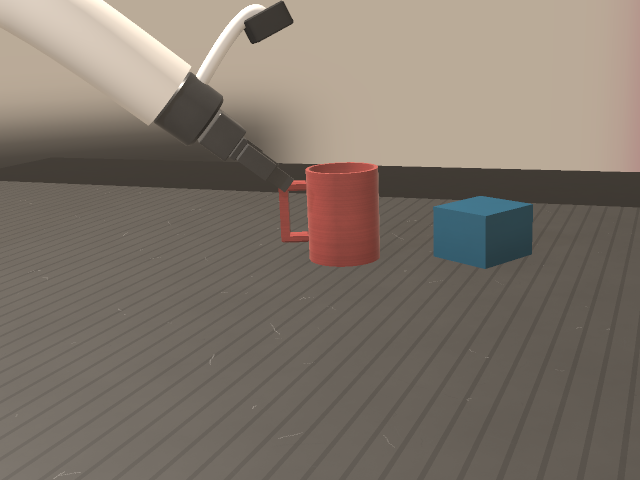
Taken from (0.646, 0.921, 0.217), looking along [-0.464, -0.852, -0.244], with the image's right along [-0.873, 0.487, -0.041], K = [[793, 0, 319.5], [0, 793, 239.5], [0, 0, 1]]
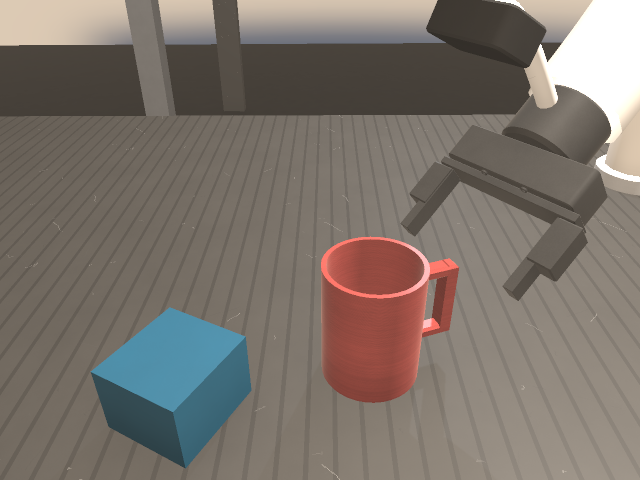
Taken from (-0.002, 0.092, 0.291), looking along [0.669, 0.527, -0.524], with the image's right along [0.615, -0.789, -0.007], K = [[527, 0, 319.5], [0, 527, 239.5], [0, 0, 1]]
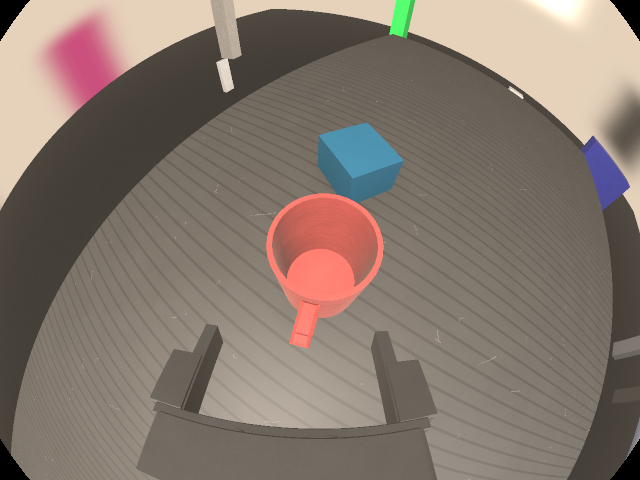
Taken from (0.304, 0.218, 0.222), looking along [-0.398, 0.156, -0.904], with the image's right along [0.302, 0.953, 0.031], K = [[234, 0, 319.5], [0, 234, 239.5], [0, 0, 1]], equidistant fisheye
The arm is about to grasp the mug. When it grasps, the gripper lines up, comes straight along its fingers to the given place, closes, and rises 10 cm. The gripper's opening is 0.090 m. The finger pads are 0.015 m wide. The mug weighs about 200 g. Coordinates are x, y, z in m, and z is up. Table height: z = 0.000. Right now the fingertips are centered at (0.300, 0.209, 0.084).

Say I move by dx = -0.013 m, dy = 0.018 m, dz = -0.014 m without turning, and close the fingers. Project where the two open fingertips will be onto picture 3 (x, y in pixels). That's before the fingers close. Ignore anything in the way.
(249, 310) and (385, 312)

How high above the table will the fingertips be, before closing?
0.070 m

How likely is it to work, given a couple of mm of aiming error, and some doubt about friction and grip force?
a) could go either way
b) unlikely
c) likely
c

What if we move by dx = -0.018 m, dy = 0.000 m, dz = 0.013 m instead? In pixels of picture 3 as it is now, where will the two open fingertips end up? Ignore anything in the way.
(206, 301) and (367, 308)

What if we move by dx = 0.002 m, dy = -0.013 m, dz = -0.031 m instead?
(221, 342) and (346, 349)

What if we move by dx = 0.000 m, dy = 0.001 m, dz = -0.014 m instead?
(229, 334) and (369, 339)

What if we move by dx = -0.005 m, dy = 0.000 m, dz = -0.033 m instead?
(235, 329) and (359, 333)

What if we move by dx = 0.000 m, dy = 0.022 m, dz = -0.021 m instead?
(262, 328) and (394, 328)

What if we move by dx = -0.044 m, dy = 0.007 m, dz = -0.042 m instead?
(237, 282) and (348, 285)

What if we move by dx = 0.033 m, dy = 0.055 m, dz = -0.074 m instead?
(320, 358) and (417, 352)

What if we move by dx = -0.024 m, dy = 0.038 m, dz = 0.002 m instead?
(269, 279) and (413, 281)
